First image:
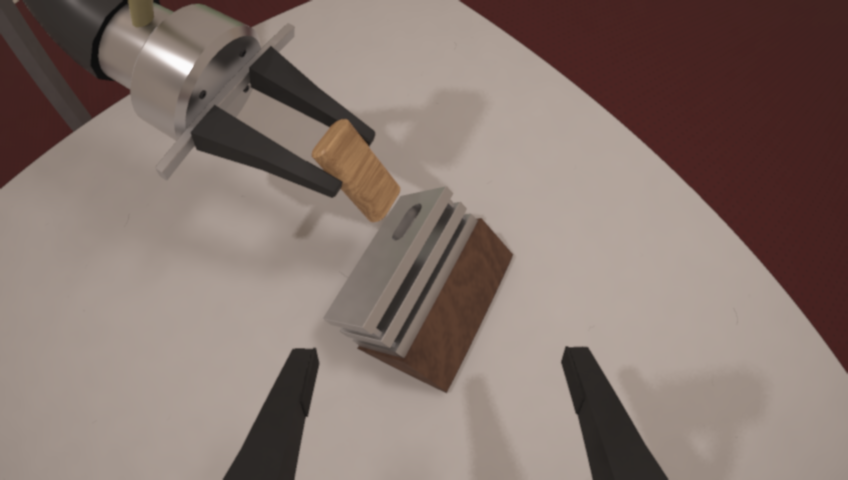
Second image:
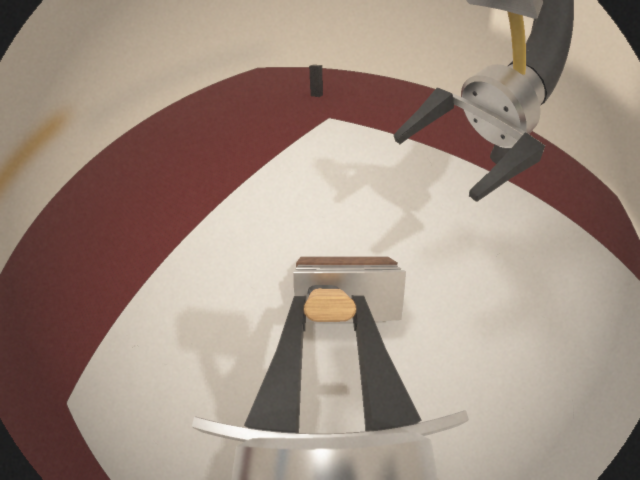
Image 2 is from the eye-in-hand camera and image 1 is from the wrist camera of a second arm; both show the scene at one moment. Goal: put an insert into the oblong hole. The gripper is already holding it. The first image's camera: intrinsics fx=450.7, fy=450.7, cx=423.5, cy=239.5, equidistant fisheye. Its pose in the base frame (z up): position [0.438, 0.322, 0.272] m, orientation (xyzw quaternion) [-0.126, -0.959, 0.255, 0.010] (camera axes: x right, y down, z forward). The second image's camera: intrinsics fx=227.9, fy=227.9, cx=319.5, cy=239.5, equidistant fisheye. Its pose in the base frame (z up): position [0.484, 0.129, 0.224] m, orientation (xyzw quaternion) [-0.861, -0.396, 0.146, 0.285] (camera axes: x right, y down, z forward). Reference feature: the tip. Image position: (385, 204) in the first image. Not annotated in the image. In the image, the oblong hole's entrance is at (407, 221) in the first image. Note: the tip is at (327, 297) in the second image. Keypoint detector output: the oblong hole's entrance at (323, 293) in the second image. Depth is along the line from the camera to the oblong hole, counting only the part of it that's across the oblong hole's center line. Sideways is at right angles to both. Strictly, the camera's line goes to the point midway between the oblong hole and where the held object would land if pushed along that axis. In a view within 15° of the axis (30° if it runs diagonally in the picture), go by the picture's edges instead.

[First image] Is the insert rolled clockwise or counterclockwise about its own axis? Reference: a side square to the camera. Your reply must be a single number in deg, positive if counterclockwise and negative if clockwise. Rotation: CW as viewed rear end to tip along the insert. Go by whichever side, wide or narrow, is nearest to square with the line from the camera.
31
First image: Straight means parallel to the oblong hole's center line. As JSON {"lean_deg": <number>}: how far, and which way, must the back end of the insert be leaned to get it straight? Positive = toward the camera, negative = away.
{"lean_deg": -12}
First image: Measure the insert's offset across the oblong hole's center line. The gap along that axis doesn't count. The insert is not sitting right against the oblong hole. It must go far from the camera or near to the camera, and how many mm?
Far from the camera, by 4.1 mm.
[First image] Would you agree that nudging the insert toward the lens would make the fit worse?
Yes
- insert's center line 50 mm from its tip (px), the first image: (333, 142)
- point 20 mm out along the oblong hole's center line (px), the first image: (384, 199)
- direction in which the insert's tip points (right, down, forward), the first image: [0.49, 0.60, 0.64]
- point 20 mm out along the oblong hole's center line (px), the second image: (323, 301)
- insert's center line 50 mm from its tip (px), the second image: (329, 308)
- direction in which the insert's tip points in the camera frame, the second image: [0.01, 0.13, 0.99]
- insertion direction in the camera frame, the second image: [0.03, -0.09, 1.00]
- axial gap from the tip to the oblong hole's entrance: 0.0192 m
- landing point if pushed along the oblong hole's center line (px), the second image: (327, 290)
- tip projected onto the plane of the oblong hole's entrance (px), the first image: (407, 225)
